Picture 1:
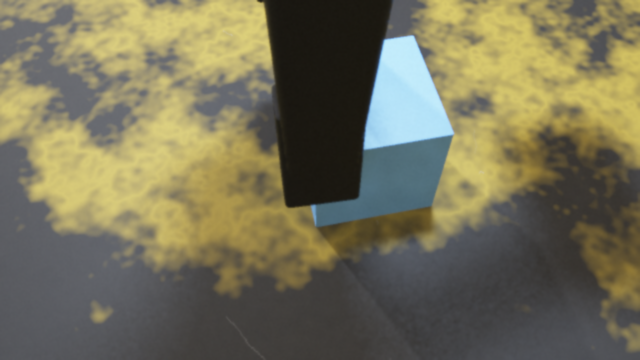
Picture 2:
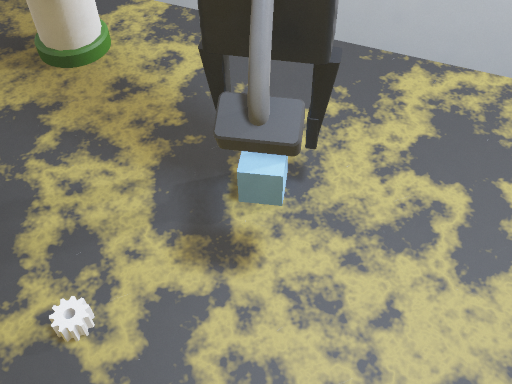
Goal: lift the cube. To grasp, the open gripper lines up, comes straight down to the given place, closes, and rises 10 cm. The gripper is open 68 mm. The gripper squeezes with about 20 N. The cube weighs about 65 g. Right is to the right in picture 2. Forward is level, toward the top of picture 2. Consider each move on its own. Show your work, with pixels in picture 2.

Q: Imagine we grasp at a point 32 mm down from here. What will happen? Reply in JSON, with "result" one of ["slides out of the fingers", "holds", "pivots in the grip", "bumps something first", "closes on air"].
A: Open fingertips: [235, 156] and [304, 165]
Their height above the table: 17 mm
Way in: clear.
The fingers overlap it by 24 mm from their tips.
Width at the pads: 41 mm
Once gripped, the pads press on it head-on.
Weight: about 65 g
Center of mass: [263, 172], 19 mm horizontally from the middle of where it's gripped
The pads can hold that.
Answer: {"result": "holds"}

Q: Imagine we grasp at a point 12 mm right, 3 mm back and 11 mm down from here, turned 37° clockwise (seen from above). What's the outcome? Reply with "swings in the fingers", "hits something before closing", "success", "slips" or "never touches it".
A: Open fingertips: [258, 129] and [308, 167]
Their height above the table: 38 mm
Way in: clear.
The fingers overlap it by 4 mm from their tips.
They meet a corner or a slope.
That's too steep for friction to hold.
Answer: slips
